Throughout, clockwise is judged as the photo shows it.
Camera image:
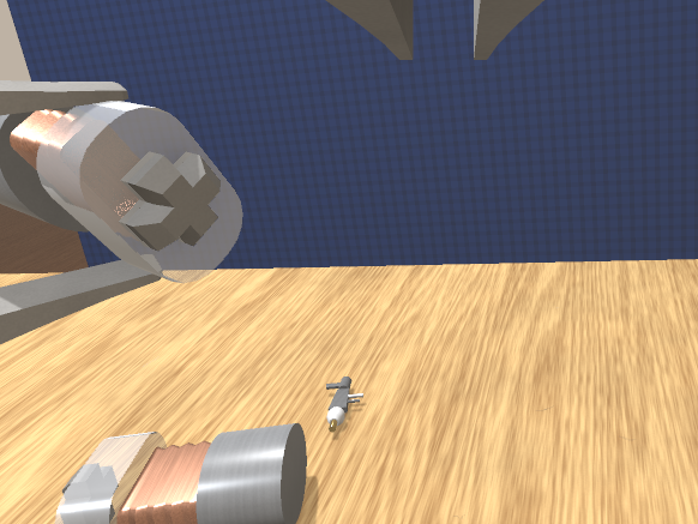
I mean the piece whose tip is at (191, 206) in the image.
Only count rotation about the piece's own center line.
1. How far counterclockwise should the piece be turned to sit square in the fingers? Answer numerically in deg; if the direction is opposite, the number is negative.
-30
